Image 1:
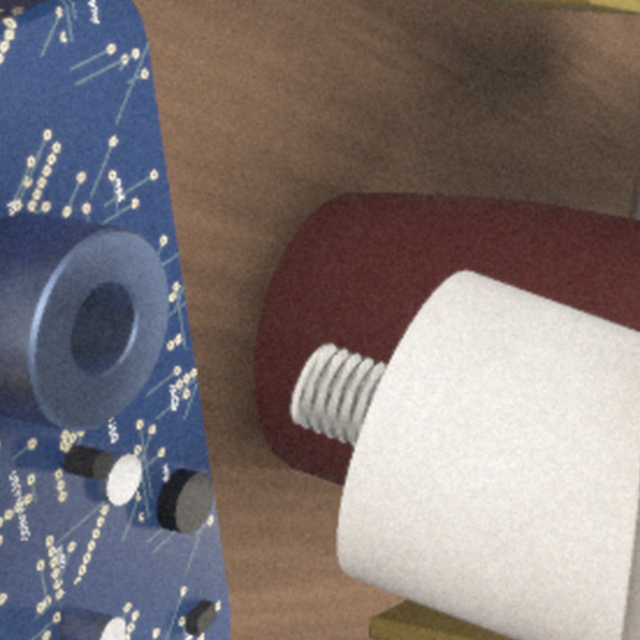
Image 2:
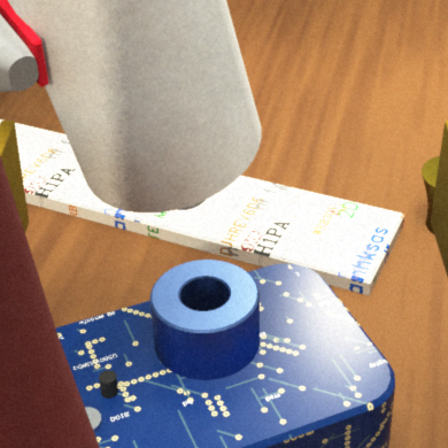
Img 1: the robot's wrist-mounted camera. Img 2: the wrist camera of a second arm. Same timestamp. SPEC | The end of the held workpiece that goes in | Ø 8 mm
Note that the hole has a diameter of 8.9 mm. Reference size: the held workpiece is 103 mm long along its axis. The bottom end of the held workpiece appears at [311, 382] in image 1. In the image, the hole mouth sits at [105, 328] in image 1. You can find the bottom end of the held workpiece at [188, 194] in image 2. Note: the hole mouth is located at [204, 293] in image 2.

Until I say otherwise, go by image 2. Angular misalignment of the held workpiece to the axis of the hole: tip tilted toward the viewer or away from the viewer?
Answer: Away

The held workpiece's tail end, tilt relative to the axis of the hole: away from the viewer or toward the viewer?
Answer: Toward

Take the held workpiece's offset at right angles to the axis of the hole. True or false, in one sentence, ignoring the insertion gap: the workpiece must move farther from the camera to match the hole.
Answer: True, it must move farther from the camera.

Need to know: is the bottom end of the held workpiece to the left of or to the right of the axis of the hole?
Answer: Left

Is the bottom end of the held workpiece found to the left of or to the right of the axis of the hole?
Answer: Left

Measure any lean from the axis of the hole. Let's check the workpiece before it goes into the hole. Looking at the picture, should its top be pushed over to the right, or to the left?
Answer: Right

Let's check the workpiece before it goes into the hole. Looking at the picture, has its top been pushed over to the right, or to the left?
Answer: Left
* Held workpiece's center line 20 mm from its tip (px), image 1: [508, 455]
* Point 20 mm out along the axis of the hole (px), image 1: [280, 361]
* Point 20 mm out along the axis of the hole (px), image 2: [199, 202]
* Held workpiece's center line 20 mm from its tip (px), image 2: [155, 100]
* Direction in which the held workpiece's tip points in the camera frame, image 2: [0.22, 0.72, 0.65]
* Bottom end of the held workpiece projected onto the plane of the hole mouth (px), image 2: [194, 298]
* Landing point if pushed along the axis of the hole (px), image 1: [113, 345]

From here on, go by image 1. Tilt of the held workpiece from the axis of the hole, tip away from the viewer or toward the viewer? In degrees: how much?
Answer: 11° toward
